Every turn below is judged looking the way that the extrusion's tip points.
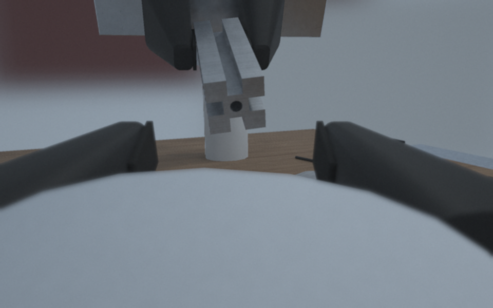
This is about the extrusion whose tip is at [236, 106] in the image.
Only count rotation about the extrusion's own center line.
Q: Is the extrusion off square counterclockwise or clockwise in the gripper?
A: clockwise
